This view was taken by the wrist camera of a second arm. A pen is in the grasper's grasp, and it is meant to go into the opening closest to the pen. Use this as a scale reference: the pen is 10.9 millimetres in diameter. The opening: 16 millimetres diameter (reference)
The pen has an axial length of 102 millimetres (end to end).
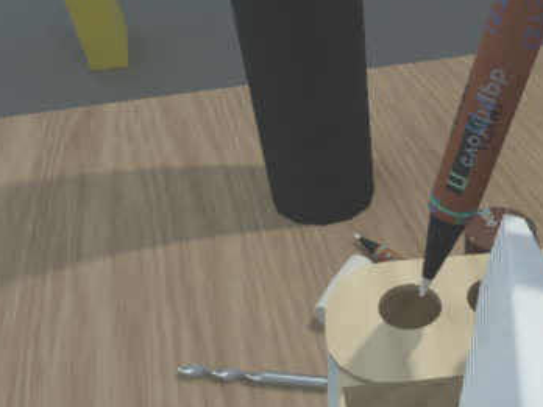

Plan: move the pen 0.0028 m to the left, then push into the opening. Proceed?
No. Tilt the pen's tail end 16 degrees to the left and 4 degrees toward the viewer, pivoting on its lower end. Then make that move, and guide it straight in.
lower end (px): (421, 295)
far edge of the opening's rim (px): (409, 283)
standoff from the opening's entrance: 0.0049 m
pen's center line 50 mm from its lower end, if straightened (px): (419, 105)
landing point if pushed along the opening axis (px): (421, 308)
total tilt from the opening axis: 16 degrees
